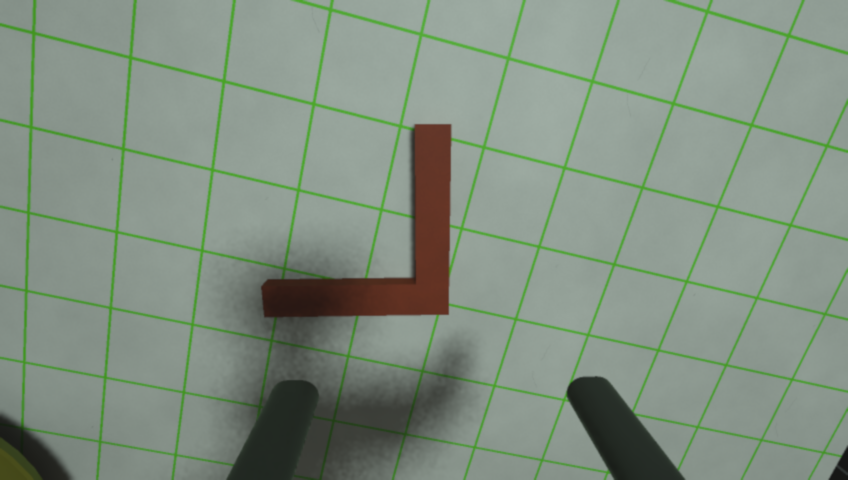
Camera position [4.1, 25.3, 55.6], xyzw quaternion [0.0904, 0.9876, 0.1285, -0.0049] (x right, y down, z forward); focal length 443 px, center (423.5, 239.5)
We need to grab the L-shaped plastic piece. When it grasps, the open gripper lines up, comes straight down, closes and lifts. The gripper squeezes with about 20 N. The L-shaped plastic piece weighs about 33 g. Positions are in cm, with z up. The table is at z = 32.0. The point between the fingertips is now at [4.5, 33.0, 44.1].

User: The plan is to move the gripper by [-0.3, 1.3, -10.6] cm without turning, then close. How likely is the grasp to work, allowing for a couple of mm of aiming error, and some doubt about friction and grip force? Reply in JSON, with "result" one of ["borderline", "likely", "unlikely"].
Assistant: {"result": "unlikely"}
